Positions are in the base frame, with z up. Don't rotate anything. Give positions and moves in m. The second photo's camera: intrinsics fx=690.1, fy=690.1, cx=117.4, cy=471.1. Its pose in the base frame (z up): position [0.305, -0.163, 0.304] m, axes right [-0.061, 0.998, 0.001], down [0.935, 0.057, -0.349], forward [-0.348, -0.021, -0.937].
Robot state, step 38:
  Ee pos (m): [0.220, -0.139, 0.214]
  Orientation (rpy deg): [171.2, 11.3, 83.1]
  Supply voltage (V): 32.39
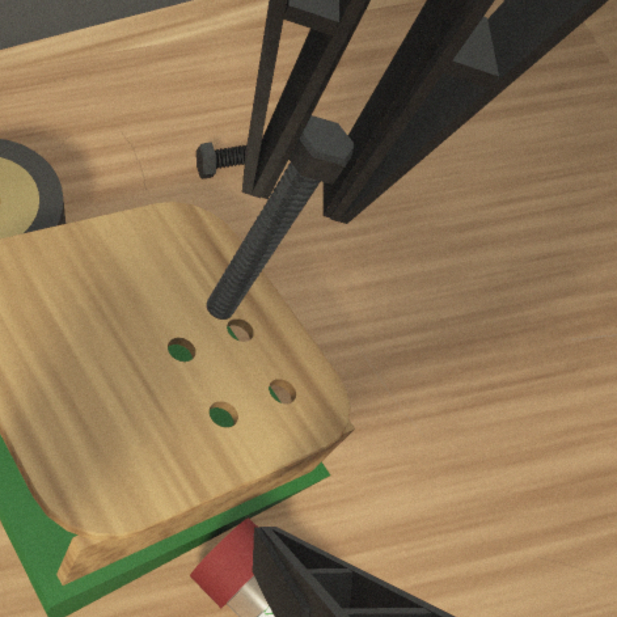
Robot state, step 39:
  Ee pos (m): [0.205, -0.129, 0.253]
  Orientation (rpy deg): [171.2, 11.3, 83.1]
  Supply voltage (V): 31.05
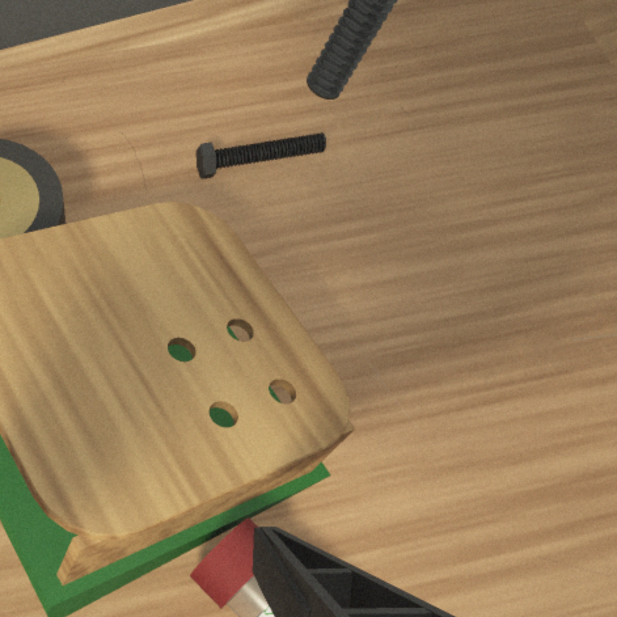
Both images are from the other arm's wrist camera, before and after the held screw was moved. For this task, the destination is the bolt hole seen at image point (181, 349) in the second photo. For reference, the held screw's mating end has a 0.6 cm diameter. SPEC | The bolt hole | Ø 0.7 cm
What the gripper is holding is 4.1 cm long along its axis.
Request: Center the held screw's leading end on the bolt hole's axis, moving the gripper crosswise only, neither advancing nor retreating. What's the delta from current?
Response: [0.003, -0.002, 0.001]

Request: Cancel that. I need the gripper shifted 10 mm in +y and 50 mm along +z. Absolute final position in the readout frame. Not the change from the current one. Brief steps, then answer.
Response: Now at [0.205, -0.129, 0.253]
Move by [0.000, 0.010, 0.050]
x: 0.205 + 0.000 = 0.205
y: -0.129 + 0.010 = -0.119
z: 0.253 + 0.050 = 0.303
So: [0.205, -0.119, 0.303]
